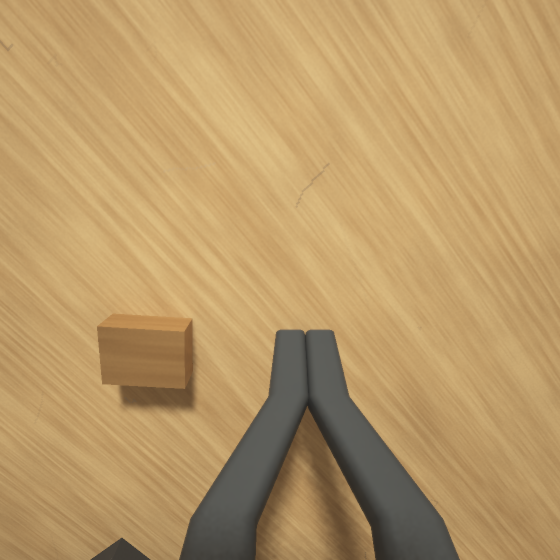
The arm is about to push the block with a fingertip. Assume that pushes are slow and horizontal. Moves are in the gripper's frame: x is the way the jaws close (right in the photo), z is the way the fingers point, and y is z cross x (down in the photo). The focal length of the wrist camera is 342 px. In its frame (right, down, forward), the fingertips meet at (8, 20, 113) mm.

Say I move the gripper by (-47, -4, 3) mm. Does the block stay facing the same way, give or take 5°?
No.

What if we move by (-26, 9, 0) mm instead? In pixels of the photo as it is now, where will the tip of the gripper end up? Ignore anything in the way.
(227, 354)
